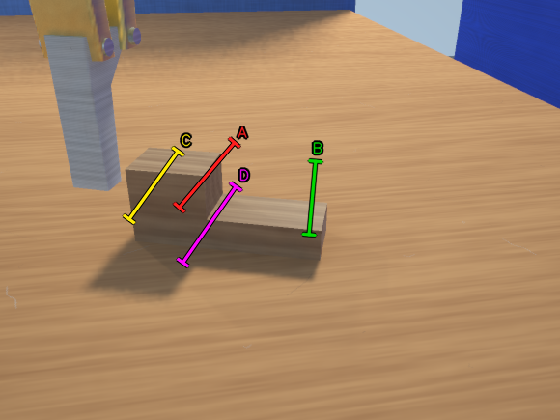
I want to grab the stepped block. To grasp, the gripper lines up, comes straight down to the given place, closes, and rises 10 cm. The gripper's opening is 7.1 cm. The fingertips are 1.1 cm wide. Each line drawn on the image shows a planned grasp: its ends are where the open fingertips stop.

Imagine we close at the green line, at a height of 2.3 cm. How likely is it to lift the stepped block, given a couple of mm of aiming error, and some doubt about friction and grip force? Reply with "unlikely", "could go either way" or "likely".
unlikely
